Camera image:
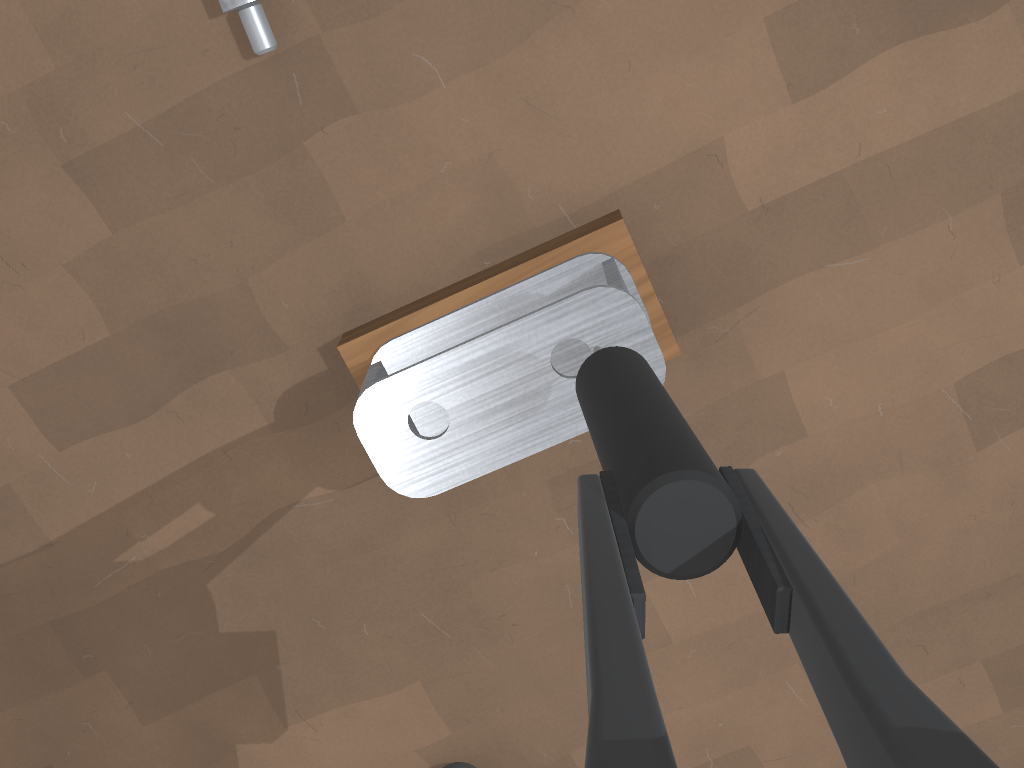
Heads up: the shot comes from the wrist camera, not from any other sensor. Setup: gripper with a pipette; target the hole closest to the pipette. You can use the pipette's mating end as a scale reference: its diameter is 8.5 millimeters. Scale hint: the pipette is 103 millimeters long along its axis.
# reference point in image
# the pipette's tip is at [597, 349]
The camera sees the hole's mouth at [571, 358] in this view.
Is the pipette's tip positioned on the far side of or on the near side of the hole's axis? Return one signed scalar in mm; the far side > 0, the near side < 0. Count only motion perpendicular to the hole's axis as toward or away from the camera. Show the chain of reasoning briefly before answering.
Tip at [597, 349], hole at [571, 358]
Gap along the axis ≈ 2.2 mm
Pushed straight in, it lands at [596, 346]
Its miss has a component of 8.0 px to the near side
Scale that way ≈ 4.41 px/mm
Offset = 8.0 / 4.41 = 1.8 mm
Answer: -1.8

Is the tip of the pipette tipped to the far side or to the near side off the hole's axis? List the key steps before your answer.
If it were straight, the pipette would be seen about 19° from end-on
It's seen about 14° from end-on
Its back end leans 19 - 14 = 5° to the near side, so its tip points to the far side
Answer: Far side

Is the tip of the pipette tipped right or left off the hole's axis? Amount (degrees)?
Left, 3°
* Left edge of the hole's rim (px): [550, 362]
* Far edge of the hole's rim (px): [575, 378]
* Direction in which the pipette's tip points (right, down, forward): [-0.03, -0.25, 0.97]
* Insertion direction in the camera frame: [0.01, -0.35, 0.94]
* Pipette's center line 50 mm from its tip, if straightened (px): [616, 442]
